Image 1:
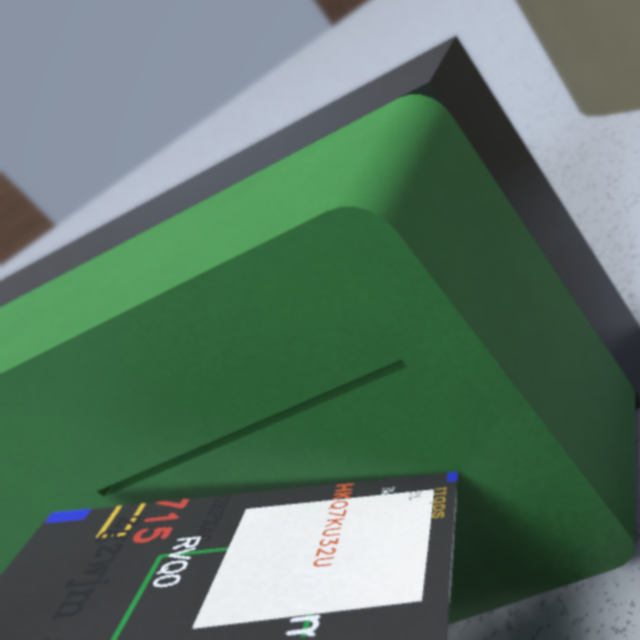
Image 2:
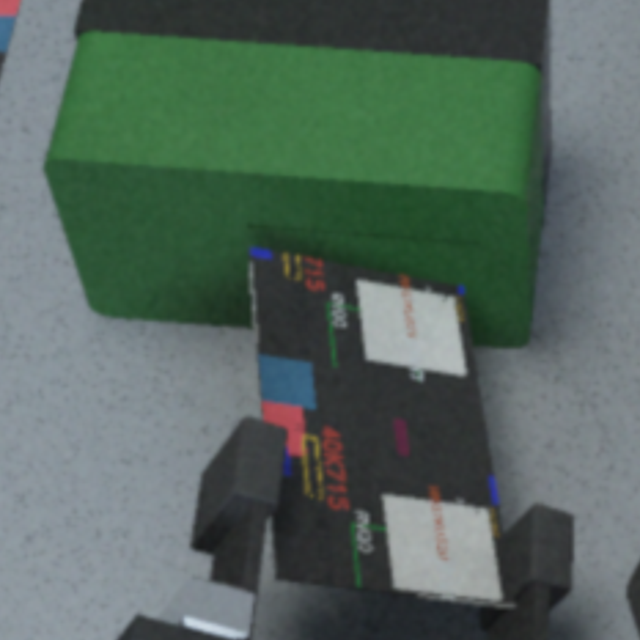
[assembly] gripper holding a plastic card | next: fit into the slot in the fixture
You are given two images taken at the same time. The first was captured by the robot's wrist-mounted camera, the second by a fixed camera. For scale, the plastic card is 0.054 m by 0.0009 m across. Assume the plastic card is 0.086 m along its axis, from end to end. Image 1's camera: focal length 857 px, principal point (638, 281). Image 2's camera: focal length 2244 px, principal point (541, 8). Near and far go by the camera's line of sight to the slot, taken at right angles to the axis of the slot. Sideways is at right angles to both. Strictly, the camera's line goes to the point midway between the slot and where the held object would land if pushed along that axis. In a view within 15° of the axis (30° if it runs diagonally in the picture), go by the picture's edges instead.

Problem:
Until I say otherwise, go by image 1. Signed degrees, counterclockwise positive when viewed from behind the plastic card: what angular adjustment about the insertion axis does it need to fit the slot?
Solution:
+27

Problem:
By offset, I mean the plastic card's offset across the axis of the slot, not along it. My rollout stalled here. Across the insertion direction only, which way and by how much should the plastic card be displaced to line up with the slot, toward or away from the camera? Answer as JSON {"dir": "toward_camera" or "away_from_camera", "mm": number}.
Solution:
{"dir": "toward_camera", "mm": 5.1}

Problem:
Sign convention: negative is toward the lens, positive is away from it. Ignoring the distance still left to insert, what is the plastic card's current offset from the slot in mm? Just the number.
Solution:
5.1

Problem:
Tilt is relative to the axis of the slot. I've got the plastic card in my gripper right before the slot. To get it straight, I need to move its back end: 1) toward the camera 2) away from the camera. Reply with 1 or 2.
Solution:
2

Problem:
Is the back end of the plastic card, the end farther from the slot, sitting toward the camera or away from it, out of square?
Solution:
Toward the camera

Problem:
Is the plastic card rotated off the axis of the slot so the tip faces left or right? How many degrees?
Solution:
1 deg left

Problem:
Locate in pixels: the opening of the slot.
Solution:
(243, 432)

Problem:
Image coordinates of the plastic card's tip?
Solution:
(261, 493)

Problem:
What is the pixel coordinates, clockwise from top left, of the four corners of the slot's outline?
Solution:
(101, 489), (395, 362), (401, 369), (108, 495)

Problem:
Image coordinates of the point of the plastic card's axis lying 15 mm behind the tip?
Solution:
(231, 562)

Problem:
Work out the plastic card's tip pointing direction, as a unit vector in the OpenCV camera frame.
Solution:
[-0.16, -0.34, 0.93]

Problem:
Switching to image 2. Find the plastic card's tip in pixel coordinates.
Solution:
(358, 267)

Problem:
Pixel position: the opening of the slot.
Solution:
(363, 234)

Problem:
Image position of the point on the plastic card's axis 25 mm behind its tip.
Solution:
(368, 354)

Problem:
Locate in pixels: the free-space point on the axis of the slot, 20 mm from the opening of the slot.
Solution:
(351, 310)

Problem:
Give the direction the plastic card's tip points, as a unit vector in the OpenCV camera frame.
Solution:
[-0.15, -0.70, 0.70]

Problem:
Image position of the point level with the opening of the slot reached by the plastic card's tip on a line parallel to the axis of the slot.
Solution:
(360, 251)

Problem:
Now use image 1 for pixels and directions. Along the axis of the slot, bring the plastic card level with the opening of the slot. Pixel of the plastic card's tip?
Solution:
(272, 470)

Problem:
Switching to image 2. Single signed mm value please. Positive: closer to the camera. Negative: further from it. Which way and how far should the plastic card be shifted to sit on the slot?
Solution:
7.8

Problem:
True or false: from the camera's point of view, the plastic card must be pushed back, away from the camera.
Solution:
False
